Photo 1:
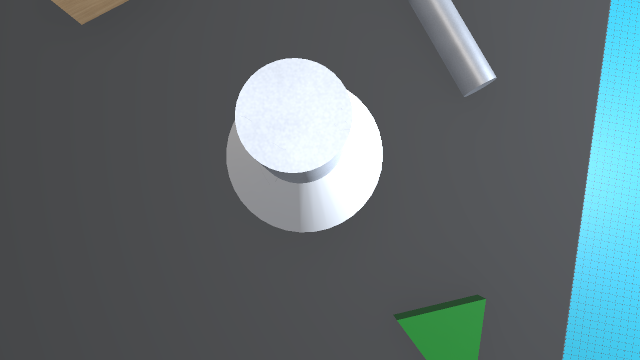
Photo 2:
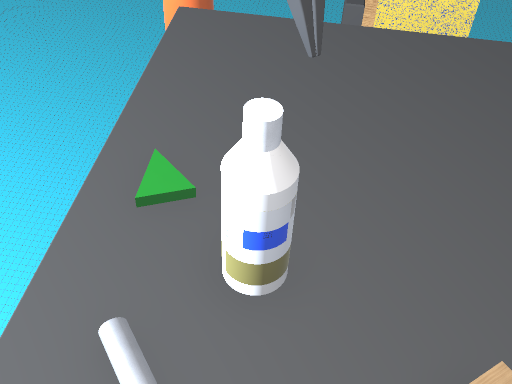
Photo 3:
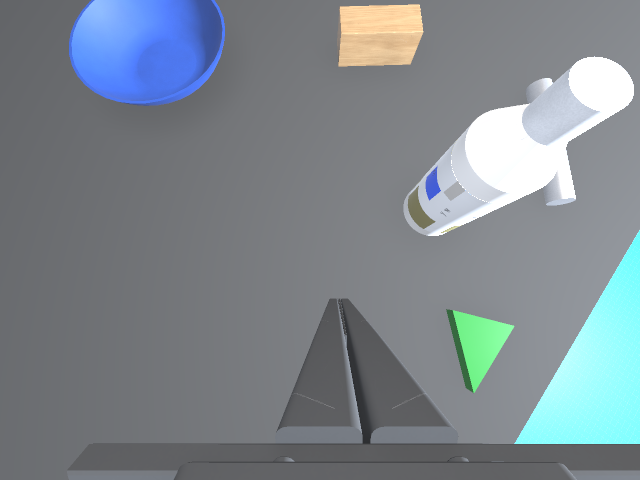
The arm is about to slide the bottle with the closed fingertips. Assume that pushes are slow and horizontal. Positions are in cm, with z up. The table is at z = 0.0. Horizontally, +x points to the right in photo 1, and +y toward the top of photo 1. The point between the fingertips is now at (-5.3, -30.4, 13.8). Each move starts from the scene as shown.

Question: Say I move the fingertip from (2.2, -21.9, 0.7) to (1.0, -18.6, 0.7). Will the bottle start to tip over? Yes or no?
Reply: No

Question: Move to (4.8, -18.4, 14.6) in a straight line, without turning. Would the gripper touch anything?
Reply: No.
